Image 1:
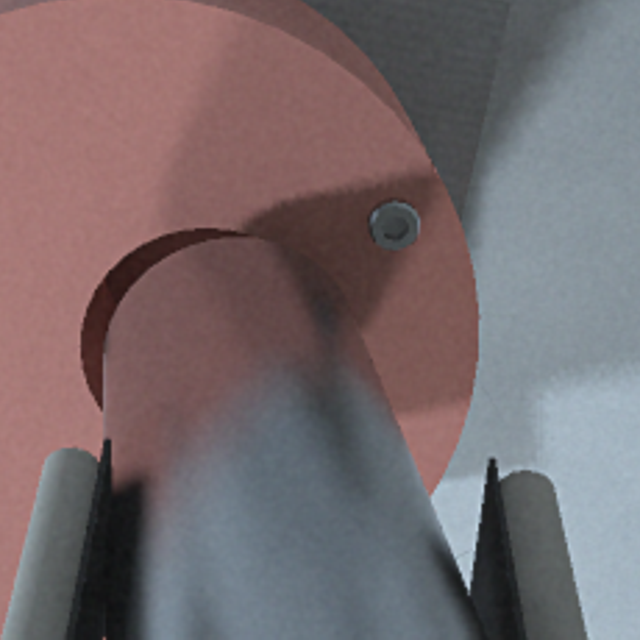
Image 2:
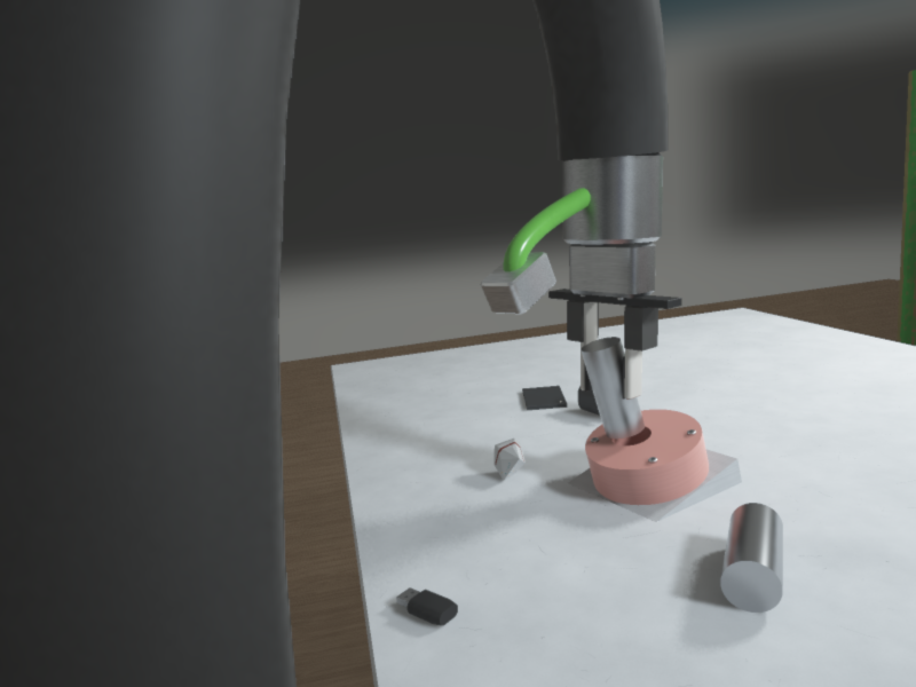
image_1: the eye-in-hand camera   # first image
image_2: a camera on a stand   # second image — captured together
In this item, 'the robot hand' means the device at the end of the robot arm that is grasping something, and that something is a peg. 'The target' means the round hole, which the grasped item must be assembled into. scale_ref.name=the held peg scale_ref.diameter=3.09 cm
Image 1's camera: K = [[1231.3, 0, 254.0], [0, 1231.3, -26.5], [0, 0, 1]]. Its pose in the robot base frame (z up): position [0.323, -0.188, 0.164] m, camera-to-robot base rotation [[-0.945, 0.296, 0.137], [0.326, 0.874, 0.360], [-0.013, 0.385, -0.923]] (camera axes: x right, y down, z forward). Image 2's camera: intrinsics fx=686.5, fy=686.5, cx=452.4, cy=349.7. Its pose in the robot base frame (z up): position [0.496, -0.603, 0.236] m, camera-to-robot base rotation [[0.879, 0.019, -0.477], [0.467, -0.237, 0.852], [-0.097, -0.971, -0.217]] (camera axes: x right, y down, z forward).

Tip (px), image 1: (232,356)
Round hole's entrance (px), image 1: (205,346)
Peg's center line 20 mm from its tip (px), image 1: (252,455)
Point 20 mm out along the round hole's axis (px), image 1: (204,433)
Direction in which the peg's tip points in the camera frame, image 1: [-0.12, -0.22, 0.97]
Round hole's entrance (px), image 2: (631,435)
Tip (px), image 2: (625,429)
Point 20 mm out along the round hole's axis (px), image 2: (625,413)
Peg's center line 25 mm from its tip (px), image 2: (616,400)
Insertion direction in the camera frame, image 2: [0.28, 0.90, 0.32]
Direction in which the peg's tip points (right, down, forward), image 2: [0.31, 0.92, 0.22]
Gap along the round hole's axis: 5.4 mm
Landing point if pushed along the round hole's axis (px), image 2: (626,435)
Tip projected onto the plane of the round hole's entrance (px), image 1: (231,335)

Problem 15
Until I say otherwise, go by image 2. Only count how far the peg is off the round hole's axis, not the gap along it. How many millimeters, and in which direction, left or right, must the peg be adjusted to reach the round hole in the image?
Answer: 3.4 mm, right

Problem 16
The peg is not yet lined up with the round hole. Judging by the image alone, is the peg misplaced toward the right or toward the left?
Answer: Toward the left

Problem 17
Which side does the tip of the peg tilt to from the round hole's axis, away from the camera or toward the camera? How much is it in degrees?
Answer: 6 deg toward

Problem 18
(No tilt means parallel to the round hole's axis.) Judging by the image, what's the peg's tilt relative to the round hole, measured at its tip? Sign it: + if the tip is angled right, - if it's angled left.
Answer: 3°

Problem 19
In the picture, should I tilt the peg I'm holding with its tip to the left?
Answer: Yes

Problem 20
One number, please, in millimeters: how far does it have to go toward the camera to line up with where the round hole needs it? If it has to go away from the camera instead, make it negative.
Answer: +0.8 mm

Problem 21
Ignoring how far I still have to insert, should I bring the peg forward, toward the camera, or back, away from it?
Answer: I should bring it forward.

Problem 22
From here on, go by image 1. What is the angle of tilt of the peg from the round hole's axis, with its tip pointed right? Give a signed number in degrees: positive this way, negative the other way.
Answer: -5

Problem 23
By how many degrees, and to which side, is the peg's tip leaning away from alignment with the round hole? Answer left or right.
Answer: 5 degrees, left
